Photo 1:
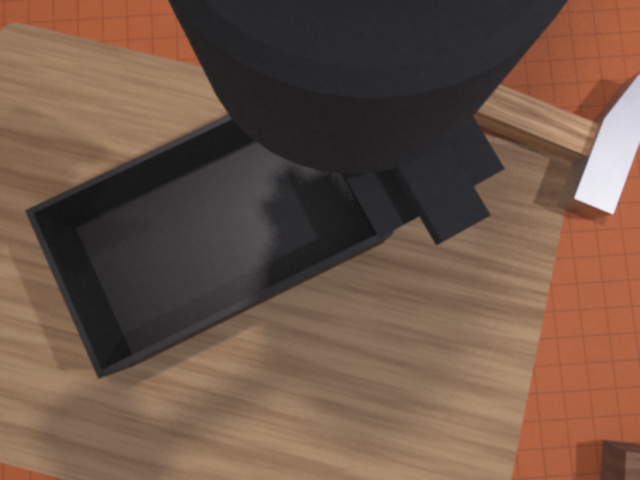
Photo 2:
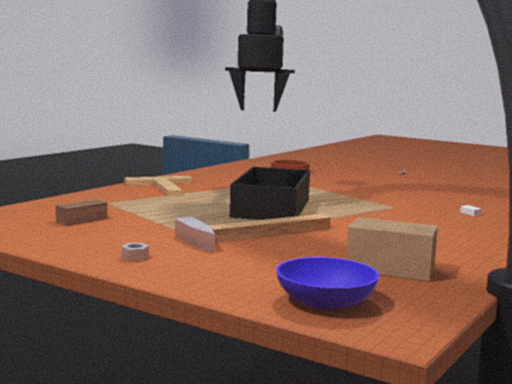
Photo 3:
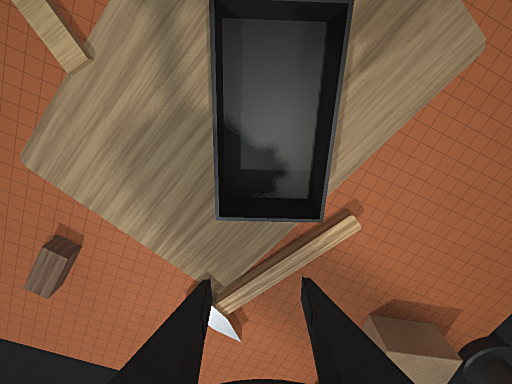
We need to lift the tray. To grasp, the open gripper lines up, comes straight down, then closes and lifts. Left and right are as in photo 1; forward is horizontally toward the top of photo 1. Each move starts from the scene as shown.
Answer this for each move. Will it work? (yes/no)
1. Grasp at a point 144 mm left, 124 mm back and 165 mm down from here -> no
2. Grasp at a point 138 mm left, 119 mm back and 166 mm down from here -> no
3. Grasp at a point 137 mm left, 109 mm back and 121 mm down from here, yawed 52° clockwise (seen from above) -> no
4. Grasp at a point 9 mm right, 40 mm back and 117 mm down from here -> no
